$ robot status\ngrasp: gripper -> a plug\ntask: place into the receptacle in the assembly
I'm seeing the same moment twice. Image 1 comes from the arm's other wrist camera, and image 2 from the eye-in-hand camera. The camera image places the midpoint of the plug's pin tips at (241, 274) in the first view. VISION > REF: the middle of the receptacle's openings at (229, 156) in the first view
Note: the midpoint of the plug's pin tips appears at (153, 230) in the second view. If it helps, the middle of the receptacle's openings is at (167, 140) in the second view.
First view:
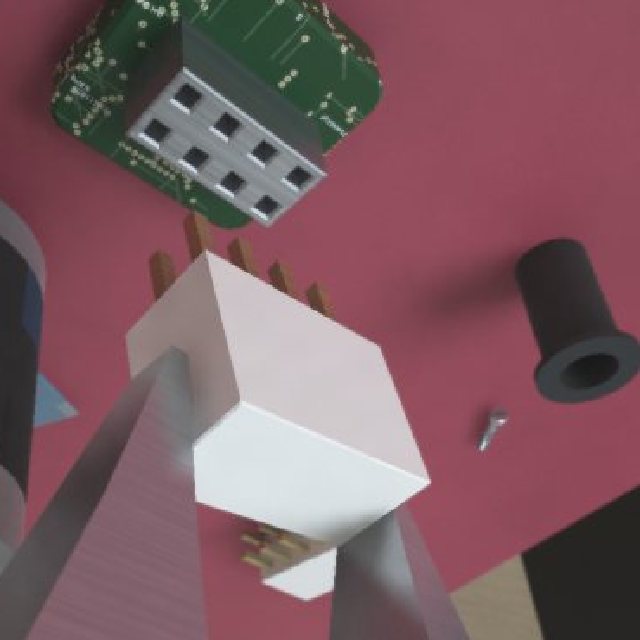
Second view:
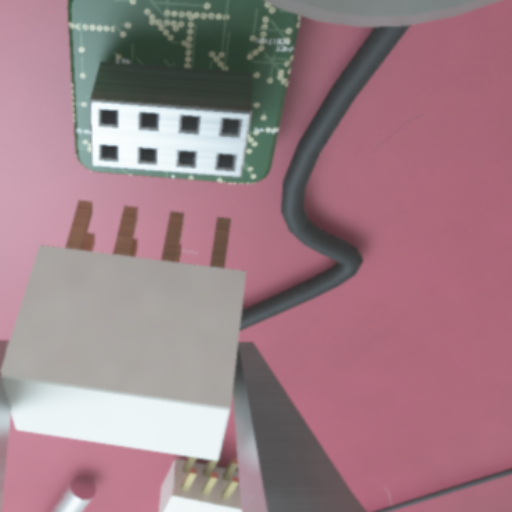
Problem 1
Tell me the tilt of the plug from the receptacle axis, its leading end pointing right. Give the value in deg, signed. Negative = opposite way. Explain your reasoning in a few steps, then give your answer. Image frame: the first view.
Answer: Leading end at (241, 274)
30 mm back along its center line: (282, 430)
If it were straight, that would be at (255, 440)
The difference has a component of 27.7 px right
At about 7.76 px/mm, that's 27.7 / 7.76 = 3.6 mm
Its tail end leans asin(3.6 / 30) = 7° that way, so its leading end points left
Answer: -7
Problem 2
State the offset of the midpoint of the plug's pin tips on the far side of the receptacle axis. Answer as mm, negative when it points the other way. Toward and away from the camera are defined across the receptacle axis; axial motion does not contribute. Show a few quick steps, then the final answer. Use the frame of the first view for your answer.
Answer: The first view: leading end at (241, 274), receptacle at (229, 156)
The second view: leading end at (153, 230), receptacle at (167, 140)
Let g be the gap along the axis, d the offset away from the first view's camera, and s the offset to the right in the first view
s ≈ 0.2 mm
In the first view it looks 16.6 mm out along the axis: 0.61 g + 0.79 d = 16.6
In the second view it looks 15.2 mm out along the axis: 0.57 g - 0.54 d + 0.62 s = 15.2
Solving: g = 26.8 mm, d = 0.3 mm
Answer: +0.3
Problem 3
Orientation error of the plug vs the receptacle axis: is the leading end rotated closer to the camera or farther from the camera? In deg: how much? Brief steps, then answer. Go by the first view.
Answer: If it were straight, the plug would be seen about 45° from end-on
It's seen about 43° from end-on
Its tail end leans 45 - 43 = 2° closer to the camera, so its leading end points farther from the camera
Answer: 2° farther
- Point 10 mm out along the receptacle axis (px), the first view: (233, 197)
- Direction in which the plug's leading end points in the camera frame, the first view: [-0.20, -0.79, 0.58]
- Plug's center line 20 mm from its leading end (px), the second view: (134, 320)
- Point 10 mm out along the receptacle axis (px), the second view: (163, 171)
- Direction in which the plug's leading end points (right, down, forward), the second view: [0.17, -0.84, 0.51]
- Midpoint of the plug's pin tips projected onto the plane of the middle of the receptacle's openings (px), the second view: (166, 140)
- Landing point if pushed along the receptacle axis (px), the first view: (230, 158)
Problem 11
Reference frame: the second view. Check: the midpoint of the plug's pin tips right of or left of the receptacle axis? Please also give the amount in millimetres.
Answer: 0.3 mm left
